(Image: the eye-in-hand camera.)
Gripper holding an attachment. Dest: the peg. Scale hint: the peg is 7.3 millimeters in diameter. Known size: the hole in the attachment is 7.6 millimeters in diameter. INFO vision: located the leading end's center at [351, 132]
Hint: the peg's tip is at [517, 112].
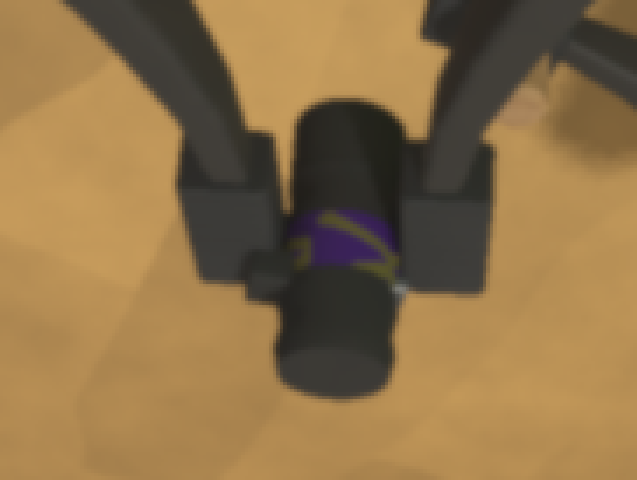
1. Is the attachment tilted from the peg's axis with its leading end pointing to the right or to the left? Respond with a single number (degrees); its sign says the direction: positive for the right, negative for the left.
0.0
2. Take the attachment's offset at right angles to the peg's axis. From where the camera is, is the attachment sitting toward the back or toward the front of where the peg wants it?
back
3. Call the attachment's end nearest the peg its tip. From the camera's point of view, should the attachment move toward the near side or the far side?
Toward the near side.
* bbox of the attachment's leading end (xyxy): [294, 95, 407, 166]
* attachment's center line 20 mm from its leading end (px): [340, 278]
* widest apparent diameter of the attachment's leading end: 114 px
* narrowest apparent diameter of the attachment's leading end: 70 px
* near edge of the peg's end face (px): [519, 97]
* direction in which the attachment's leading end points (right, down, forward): [0.04, -0.93, 0.36]
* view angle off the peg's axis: 52.2°
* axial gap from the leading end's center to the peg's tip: 0.06 cm
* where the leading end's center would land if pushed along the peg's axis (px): [351, 128]
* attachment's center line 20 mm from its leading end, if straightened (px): [340, 278]
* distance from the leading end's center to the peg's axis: 1.99 cm
